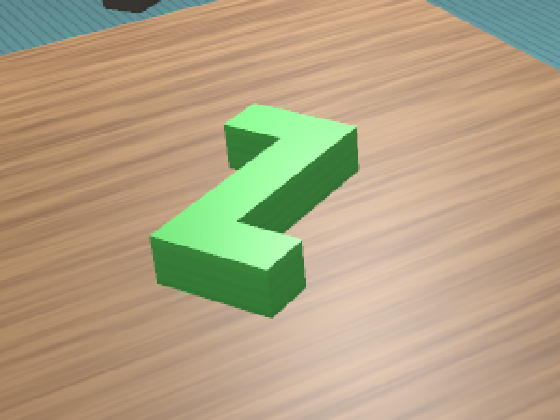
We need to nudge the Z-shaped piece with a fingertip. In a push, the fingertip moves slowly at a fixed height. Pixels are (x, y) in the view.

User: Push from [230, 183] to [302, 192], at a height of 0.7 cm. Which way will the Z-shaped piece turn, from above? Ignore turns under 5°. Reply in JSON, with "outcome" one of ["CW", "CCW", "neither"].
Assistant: {"outcome": "CW"}
